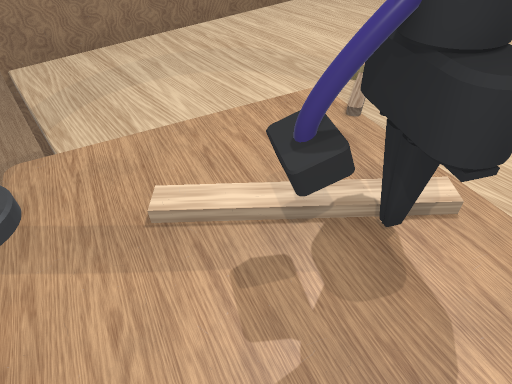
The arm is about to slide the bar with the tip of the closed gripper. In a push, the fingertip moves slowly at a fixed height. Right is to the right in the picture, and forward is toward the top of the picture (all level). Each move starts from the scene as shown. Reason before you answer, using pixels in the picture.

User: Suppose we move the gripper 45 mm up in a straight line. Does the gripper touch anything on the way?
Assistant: Path of the gripper's tip: (389, 221) to (403, 180)
Height above the table: 9 mm to 54 mm
Nothing is in the way.
Answer: No

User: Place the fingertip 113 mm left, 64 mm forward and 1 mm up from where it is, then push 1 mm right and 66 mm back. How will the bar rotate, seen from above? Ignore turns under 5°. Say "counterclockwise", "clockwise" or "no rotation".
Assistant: Center of mass: (302, 199)
Path: (255, 175) to (256, 225)
Looking along the push, its line passes 42 mm right of the center of mass.
Pushing on the right turns it counterclockwise.
Answer: counterclockwise
